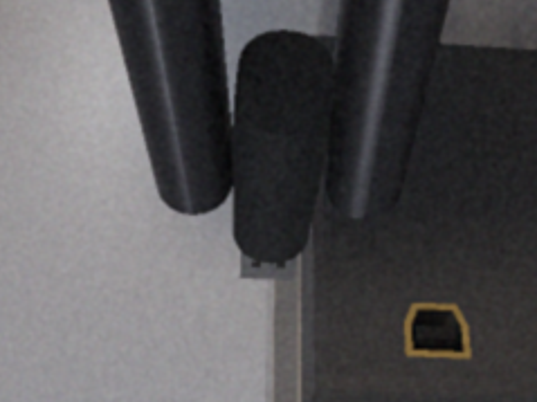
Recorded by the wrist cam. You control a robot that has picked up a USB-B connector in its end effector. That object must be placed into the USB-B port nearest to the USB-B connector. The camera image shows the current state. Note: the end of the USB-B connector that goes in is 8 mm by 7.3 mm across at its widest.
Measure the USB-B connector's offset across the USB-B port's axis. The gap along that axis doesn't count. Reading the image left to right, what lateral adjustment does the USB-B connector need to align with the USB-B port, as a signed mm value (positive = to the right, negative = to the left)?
+28.6 mm

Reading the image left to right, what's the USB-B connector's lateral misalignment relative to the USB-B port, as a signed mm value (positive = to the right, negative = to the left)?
-28.6 mm

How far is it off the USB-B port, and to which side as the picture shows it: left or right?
28.6 mm to the left

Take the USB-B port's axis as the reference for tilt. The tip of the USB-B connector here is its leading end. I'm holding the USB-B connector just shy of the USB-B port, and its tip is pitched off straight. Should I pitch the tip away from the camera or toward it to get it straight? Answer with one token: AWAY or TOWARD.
TOWARD

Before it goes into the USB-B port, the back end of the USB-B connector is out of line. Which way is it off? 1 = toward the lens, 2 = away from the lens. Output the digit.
1

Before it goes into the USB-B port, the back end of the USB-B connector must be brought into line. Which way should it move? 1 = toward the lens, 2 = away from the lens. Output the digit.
2
